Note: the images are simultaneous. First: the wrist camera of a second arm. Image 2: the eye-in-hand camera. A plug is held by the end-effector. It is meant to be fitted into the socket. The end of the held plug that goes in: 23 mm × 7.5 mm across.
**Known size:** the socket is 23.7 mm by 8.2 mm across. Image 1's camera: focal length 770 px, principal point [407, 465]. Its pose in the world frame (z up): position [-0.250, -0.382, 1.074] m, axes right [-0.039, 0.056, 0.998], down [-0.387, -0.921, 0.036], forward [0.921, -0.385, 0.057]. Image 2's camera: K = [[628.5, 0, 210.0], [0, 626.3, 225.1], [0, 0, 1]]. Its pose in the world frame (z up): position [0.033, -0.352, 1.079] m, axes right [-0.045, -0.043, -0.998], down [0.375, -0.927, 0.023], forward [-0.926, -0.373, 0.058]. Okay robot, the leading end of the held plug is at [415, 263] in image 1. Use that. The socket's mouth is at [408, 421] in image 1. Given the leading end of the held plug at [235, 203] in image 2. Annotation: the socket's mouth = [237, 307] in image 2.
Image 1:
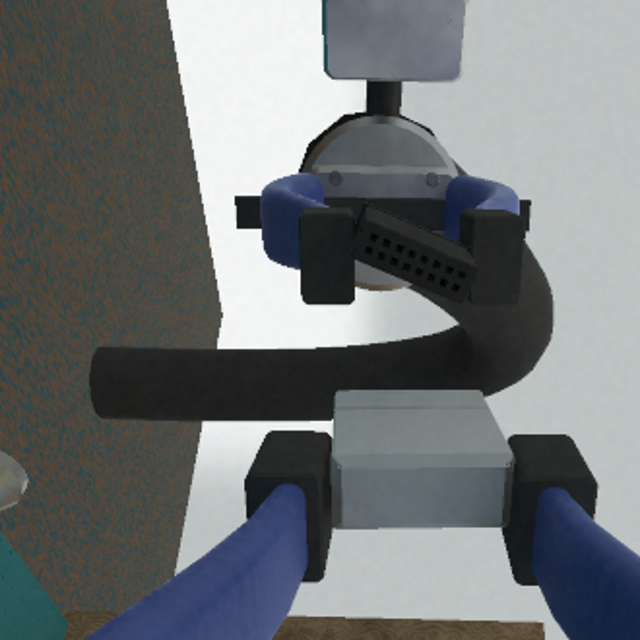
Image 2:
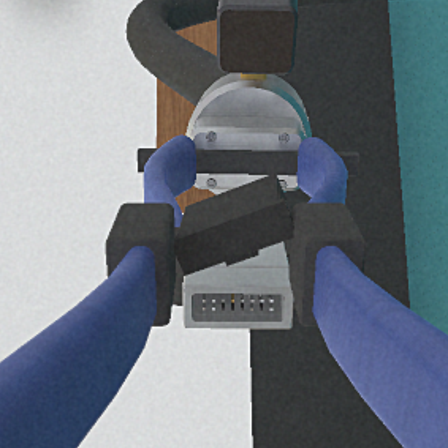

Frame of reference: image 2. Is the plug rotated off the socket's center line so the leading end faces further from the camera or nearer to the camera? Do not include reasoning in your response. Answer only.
Further
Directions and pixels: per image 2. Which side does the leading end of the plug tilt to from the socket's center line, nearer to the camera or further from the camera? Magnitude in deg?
2° further
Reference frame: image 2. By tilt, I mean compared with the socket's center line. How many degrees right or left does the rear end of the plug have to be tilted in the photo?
2° right.
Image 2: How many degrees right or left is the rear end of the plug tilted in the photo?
2° left.
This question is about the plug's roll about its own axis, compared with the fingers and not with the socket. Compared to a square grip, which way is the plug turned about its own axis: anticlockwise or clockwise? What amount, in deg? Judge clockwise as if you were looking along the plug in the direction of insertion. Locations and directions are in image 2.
22° anticlockwise
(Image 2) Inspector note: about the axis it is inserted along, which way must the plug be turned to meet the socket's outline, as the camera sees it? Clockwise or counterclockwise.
clockwise
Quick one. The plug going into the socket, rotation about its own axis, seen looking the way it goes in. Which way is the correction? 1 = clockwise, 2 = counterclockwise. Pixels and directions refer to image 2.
1
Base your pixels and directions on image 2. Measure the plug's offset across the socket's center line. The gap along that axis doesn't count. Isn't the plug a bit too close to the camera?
Yes
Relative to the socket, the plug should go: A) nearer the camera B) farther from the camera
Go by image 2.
B
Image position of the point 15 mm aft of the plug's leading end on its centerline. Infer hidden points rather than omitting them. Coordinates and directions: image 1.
[412, 249]
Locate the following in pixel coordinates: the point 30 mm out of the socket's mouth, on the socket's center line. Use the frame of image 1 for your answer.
[399, 377]
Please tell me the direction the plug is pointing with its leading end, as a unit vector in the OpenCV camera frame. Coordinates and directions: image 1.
[0.03, 0.42, -0.91]
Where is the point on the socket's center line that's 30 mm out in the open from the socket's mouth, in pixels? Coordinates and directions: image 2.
[240, 377]
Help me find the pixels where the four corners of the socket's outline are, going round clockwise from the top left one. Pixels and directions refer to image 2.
[191, 293], [284, 294], [283, 322], [191, 321]
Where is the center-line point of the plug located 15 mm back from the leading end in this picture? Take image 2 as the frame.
[234, 225]
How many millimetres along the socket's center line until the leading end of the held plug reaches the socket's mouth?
3.1 mm
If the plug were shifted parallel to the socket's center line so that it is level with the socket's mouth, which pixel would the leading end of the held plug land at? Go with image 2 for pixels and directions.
[235, 199]
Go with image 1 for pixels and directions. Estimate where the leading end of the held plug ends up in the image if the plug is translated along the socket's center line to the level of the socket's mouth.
[416, 265]
